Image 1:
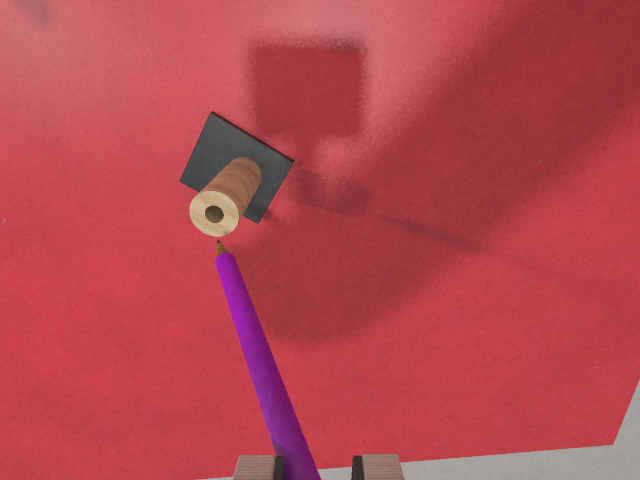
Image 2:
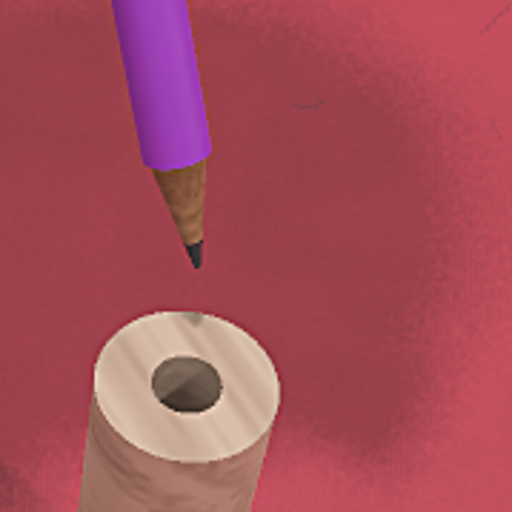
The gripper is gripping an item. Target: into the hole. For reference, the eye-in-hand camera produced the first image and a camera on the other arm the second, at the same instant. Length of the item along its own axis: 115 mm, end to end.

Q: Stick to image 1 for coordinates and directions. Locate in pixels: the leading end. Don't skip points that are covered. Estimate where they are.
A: [217, 240]

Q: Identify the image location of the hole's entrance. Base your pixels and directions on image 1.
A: [214, 214]

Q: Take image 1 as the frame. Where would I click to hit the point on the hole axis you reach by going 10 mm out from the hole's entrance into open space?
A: [207, 223]

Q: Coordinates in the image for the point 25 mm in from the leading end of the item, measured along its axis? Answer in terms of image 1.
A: [232, 280]

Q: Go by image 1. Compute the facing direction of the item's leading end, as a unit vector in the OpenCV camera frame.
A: [-0.42, -0.57, 0.70]

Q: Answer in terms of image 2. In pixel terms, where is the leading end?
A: [197, 266]

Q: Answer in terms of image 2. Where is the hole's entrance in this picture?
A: [186, 384]

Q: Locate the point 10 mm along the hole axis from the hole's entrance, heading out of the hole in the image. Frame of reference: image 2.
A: [197, 329]

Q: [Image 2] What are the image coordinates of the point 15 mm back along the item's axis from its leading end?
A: [174, 142]

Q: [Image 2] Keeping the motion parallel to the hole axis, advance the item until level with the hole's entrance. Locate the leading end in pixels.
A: [185, 330]

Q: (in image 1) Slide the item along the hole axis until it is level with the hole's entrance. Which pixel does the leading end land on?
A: [224, 228]

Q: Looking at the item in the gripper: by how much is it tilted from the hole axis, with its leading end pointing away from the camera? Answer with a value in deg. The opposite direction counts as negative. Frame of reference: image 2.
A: -20

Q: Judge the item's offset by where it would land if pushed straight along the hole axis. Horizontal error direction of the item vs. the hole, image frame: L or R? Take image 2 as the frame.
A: L

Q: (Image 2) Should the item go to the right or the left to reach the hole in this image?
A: The right

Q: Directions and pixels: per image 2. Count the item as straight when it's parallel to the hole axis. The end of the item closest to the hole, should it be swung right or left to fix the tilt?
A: It should be swung left.

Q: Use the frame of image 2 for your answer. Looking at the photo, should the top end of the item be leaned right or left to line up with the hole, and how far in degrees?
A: Right, 19°

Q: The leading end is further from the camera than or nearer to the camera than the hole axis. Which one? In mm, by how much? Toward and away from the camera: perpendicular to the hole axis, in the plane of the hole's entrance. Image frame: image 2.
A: 7.4 mm further

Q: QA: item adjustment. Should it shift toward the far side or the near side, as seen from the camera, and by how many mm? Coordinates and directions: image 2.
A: Near side, 7.4 mm

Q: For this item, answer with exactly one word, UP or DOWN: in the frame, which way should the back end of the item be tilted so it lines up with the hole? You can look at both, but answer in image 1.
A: UP

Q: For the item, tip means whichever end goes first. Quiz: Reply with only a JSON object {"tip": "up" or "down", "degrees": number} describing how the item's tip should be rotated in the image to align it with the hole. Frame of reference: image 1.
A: {"tip": "down", "degrees": 12}
